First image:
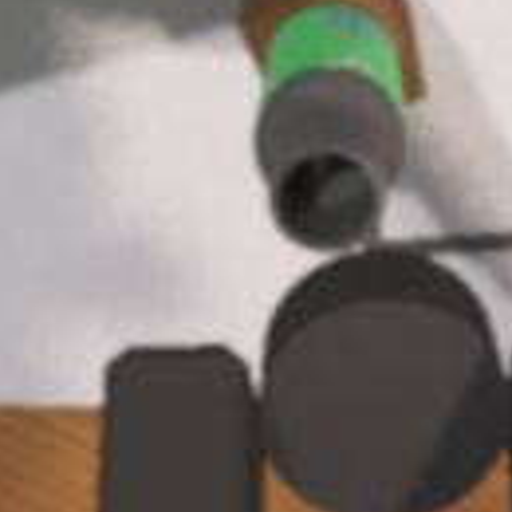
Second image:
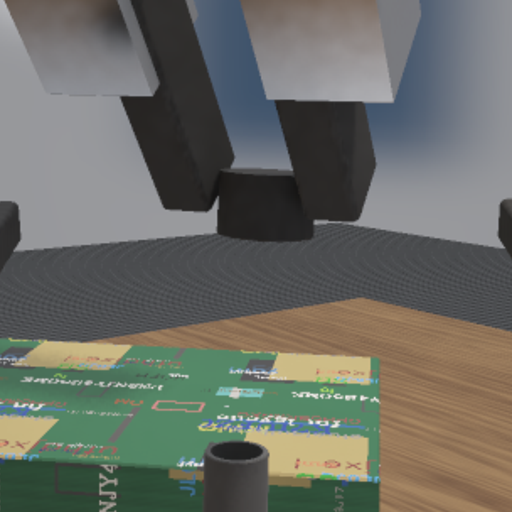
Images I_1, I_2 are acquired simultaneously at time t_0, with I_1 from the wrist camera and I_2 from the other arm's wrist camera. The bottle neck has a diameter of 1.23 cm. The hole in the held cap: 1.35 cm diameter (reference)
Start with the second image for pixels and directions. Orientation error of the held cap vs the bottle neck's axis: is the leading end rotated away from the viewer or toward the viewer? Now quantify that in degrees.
0°

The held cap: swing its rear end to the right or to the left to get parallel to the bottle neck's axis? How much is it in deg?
2° left

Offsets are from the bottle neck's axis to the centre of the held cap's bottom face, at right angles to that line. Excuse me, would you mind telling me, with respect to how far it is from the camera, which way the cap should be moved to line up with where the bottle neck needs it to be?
Farther from the camera

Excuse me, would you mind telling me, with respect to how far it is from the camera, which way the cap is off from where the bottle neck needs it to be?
Too near the camera

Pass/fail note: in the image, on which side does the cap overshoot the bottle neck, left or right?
Right

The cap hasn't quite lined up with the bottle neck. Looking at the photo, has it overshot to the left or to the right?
It has overshot to the right.
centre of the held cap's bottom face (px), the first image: [378, 354]
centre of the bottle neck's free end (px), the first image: [327, 199]
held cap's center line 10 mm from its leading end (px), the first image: [383, 405]
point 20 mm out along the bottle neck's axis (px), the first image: [324, 268]
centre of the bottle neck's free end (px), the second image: [236, 450]
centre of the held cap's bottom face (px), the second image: [265, 235]
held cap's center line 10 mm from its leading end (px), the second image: [267, 181]
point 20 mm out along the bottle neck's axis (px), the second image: [239, 346]
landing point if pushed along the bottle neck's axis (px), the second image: [259, 453]
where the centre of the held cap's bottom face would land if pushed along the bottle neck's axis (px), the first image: [371, 192]
